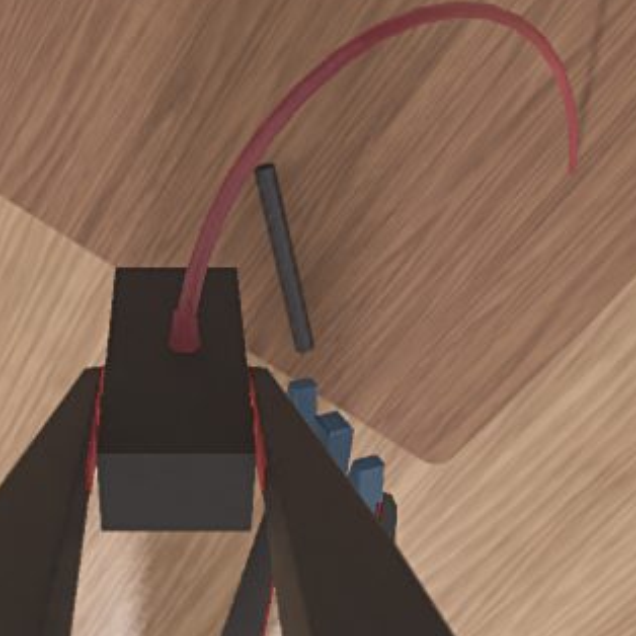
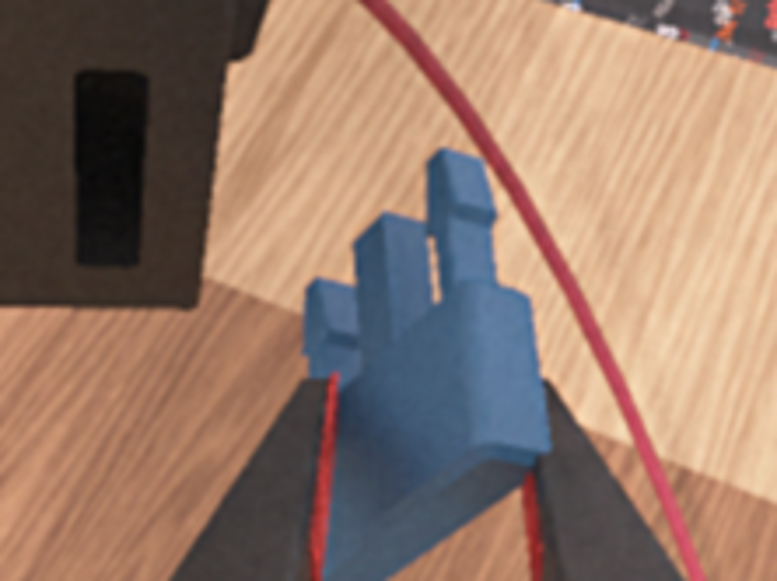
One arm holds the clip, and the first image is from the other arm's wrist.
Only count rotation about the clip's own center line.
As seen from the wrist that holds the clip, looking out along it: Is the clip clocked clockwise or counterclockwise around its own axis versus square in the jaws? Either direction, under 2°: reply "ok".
Clockwise
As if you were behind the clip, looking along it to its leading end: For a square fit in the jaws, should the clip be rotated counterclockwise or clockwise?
Counterclockwise
